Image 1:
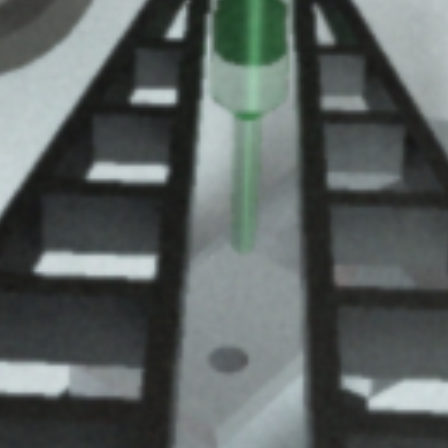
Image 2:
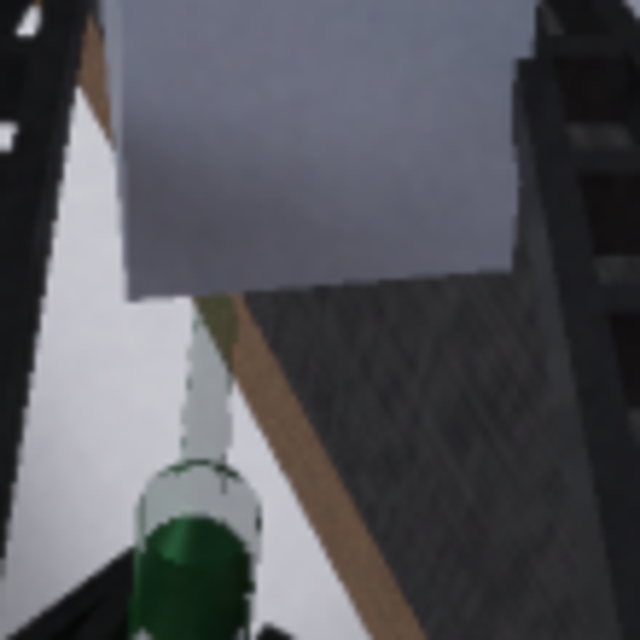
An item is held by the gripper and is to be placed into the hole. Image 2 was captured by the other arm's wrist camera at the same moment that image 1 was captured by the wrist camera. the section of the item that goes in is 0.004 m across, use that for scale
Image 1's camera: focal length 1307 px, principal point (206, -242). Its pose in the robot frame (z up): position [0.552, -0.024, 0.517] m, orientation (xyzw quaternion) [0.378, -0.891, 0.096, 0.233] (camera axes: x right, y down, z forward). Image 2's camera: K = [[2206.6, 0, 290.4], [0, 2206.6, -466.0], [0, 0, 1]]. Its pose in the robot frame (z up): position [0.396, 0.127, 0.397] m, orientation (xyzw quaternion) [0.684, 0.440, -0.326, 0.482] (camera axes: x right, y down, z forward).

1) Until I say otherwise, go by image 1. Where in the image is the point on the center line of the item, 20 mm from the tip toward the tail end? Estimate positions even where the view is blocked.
(247, 111)
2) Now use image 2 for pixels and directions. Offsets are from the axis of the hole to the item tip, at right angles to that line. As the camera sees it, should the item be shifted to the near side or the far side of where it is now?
the near side
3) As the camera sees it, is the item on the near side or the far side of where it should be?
the far side
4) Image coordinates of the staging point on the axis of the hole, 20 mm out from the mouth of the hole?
(228, 364)
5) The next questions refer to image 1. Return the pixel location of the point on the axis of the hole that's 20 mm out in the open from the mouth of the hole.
(227, 226)
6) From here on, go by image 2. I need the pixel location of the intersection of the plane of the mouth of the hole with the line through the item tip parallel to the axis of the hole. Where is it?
(216, 148)
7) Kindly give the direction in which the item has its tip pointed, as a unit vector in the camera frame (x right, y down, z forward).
[0.07, -0.88, -0.46]
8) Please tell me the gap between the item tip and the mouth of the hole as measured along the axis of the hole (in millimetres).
16.3
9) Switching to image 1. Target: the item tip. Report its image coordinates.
(243, 245)
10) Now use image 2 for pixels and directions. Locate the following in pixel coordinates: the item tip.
(215, 307)
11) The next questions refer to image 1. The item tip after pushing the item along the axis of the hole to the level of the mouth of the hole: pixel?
(243, 353)
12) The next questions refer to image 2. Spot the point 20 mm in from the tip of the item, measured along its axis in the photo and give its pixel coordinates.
(201, 487)
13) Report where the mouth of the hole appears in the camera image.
(230, 169)
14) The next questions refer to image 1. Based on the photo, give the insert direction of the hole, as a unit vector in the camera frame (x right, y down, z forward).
[0.01, 0.97, 0.23]
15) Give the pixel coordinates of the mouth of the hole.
(228, 359)
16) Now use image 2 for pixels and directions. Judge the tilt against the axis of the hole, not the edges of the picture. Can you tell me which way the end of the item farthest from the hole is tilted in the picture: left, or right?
Left
